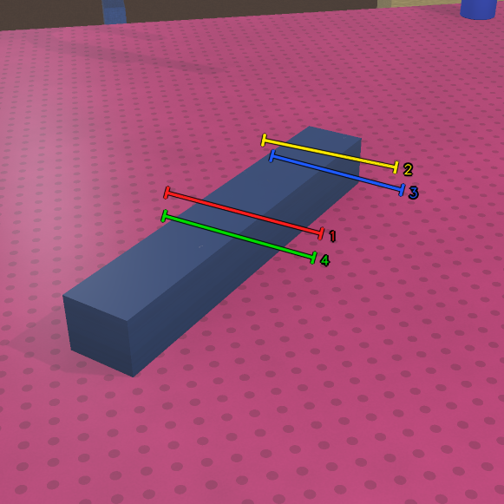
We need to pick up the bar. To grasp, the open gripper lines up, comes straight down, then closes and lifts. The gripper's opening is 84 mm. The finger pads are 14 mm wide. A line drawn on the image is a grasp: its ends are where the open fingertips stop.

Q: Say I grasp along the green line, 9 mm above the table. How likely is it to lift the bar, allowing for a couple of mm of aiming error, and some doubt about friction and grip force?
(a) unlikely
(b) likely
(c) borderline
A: b
